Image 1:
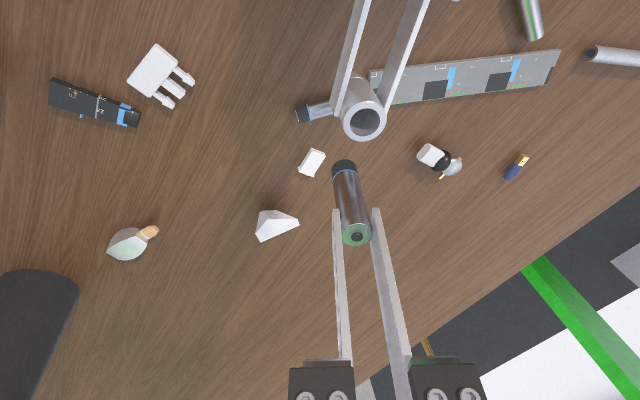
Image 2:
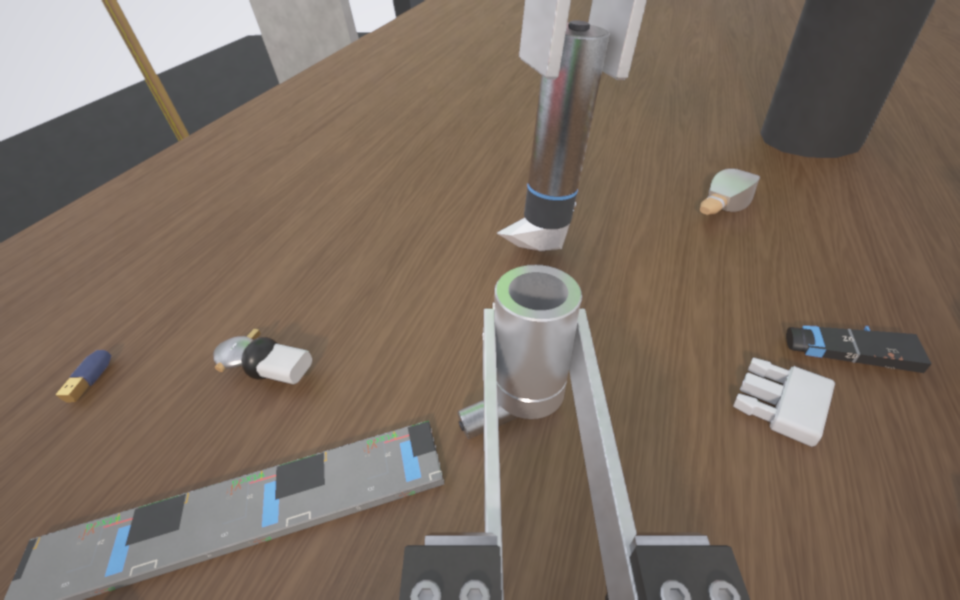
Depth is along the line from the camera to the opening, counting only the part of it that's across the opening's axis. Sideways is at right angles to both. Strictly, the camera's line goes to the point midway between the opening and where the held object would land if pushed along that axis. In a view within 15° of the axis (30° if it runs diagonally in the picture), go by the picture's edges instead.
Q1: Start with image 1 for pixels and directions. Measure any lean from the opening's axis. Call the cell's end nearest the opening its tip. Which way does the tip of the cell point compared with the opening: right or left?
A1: Right

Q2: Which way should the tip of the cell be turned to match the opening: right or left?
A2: Left

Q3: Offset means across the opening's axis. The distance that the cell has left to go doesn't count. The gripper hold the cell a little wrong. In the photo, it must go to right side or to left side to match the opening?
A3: Right side

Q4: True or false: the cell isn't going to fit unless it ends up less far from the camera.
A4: True

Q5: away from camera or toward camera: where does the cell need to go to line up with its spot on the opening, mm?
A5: toward camera, 19.4 mm

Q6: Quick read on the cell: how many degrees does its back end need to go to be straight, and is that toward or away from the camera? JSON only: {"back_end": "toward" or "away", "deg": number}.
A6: {"back_end": "away", "deg": 2}
